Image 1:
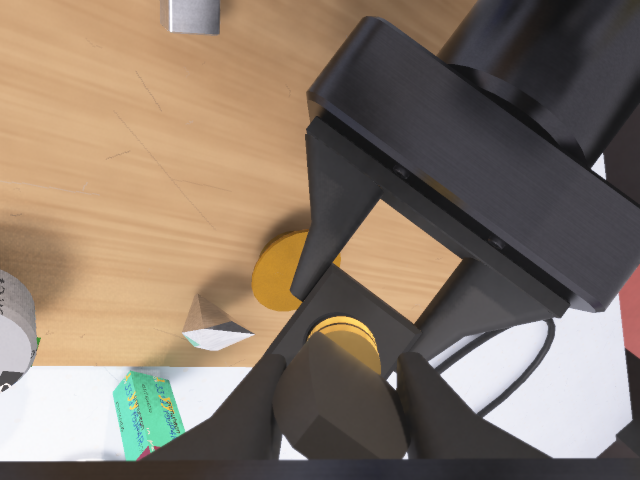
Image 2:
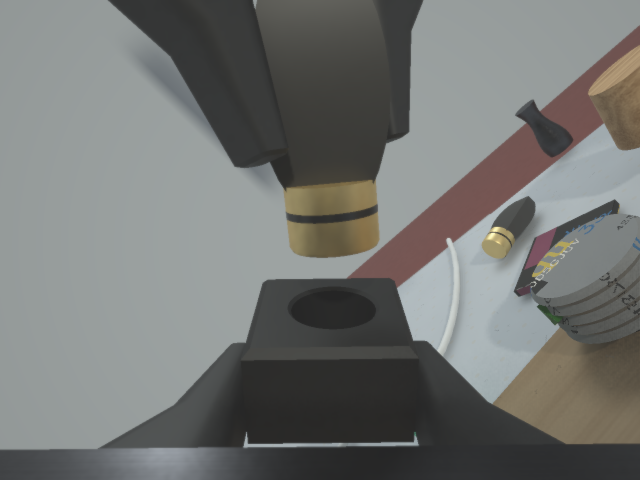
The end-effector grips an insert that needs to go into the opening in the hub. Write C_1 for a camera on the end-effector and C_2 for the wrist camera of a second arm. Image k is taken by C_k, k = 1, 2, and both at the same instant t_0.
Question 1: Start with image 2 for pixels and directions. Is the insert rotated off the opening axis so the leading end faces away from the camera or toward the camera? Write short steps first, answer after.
If it were straight, the insert would be seen about 70° from end-on
It's seen about 75° from end-on
Its rear end leans 75 - 70 = 5° away from the camera, so its leading end points toward the camera
Answer: Toward

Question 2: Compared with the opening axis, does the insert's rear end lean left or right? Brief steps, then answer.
Leading end at (334, 245)
30 mm back along its center line: (321, 97)
If it were straight, that would be at (333, 97)
The difference has a component of 12.1 px left
At about 5.2 px/mm, that's 12.1 / 5.2 = 2.3 mm
Its rear end leans asin(2.3 / 30) = 4° that way, so its leading end points right
Answer: Left

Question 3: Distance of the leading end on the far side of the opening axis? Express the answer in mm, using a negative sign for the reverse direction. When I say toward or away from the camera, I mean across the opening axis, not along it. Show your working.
Leading end at (334, 245), opening at (333, 306)
Gap along the axis ≈ 15.5 mm
Pushed straight in, it lands at (335, 311)
Its miss has a component of 5.1 px toward the camera
Scale that way ≈ 2.1 px/mm
Offset = 5.1 / 2.1 = 2.4 mm
Answer: -2.4

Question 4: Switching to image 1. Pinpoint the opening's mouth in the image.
(336, 346)

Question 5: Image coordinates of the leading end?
(341, 350)

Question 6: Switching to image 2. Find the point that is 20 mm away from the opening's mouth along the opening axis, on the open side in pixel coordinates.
(332, 221)

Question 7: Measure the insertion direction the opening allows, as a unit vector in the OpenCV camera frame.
[0.02, 0.94, 0.34]

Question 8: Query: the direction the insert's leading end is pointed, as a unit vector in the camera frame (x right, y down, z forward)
[0.09, 0.97, 0.24]

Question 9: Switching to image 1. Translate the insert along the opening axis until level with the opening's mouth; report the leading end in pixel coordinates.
(340, 339)

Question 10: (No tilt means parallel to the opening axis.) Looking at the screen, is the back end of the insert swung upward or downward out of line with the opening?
downward

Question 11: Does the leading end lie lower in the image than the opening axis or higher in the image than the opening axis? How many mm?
2.2 mm higher

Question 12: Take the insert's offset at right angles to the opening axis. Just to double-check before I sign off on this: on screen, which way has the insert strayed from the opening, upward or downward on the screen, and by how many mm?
Upward, 2.2 mm
